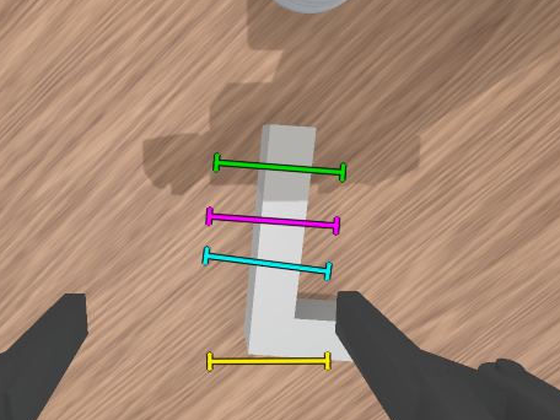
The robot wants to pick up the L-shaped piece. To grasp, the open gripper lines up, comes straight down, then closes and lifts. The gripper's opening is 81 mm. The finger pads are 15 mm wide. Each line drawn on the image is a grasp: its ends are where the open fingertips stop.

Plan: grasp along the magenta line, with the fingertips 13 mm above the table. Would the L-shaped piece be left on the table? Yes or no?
No
